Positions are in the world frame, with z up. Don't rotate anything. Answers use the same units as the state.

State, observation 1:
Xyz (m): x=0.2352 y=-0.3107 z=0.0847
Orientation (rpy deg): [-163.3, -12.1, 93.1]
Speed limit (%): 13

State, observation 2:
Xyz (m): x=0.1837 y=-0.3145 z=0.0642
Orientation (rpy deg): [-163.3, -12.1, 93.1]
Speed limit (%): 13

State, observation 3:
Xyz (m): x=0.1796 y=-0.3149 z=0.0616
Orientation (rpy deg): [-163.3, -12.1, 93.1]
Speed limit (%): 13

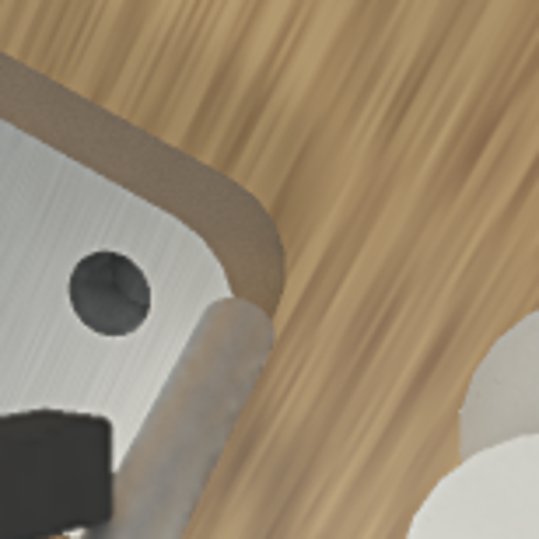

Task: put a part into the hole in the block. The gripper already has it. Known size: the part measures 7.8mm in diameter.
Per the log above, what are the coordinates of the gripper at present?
x=0.1796 y=-0.3149 z=0.0616
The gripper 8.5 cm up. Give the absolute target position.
x=0.1796 y=-0.3149 z=0.1466
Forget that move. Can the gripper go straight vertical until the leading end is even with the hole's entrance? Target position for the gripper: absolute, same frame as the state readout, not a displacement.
x=0.1796 y=-0.3149 z=0.0522
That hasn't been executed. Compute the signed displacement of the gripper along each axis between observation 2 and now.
x=-0.0041 y=-0.0004 z=-0.0026
